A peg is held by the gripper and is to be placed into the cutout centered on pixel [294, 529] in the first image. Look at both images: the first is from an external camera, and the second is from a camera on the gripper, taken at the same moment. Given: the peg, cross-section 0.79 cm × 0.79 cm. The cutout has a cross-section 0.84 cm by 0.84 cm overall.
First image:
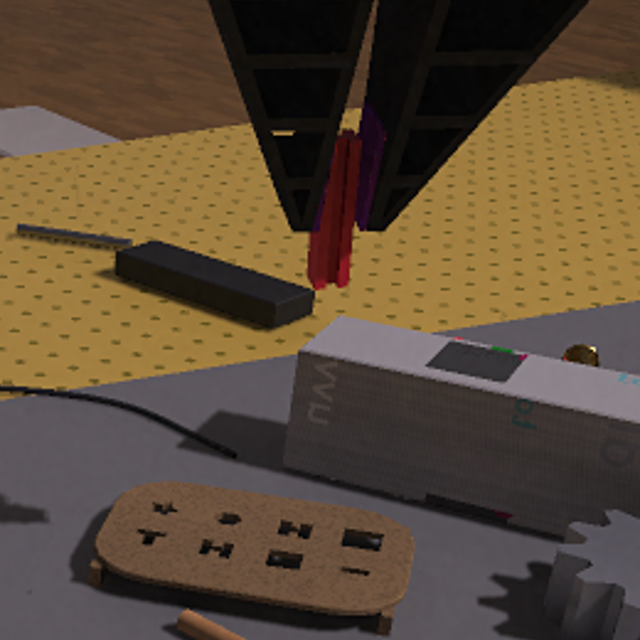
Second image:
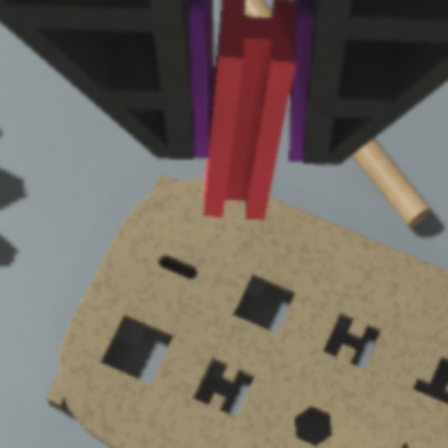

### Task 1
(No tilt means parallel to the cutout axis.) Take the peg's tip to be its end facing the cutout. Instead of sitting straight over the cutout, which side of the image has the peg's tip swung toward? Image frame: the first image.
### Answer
Right

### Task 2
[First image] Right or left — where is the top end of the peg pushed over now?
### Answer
It is pushed over to the left.

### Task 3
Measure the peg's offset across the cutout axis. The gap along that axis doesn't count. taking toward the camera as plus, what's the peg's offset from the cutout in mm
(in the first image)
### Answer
+7.2 mm

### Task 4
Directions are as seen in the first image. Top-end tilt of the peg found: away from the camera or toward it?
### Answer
The top end is tilted 6° toward the camera.

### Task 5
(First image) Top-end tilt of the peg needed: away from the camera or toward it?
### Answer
The top end needs tilting 6° away from the camera.

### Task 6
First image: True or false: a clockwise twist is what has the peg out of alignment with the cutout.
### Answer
False

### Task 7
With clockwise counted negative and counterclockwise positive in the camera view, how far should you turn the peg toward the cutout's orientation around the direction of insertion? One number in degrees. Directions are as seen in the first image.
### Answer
-22°

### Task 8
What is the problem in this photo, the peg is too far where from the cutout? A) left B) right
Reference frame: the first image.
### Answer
A

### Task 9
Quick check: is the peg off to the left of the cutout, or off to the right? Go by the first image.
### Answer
It's off to the left.

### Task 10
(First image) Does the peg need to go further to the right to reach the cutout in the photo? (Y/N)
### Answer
Y
